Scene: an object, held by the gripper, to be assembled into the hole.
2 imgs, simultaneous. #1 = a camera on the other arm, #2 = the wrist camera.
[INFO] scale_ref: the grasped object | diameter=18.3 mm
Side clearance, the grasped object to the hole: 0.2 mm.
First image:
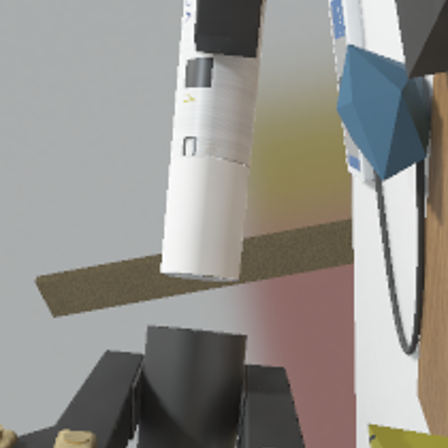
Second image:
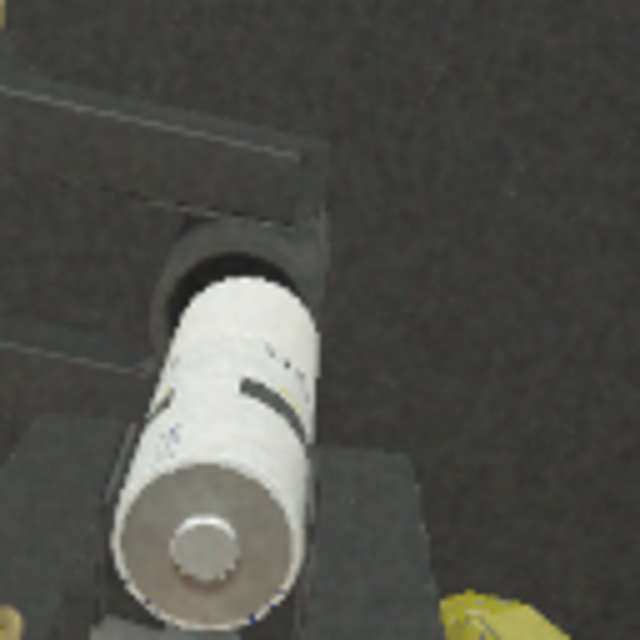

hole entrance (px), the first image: [197, 330]
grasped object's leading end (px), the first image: [199, 278]
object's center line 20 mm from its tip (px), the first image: [207, 190]
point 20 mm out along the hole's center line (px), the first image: [205, 243]
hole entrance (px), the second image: [235, 324]
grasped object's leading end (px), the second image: [247, 347]
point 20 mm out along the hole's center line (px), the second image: [225, 369]
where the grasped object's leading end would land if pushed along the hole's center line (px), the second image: [252, 321]
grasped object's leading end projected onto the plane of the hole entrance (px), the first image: [194, 330]

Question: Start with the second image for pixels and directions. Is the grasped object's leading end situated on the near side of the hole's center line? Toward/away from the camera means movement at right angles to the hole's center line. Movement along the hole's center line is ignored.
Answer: yes

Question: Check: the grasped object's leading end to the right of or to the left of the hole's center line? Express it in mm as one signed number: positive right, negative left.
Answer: 2.1

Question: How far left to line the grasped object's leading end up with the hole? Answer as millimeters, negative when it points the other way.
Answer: 2.1
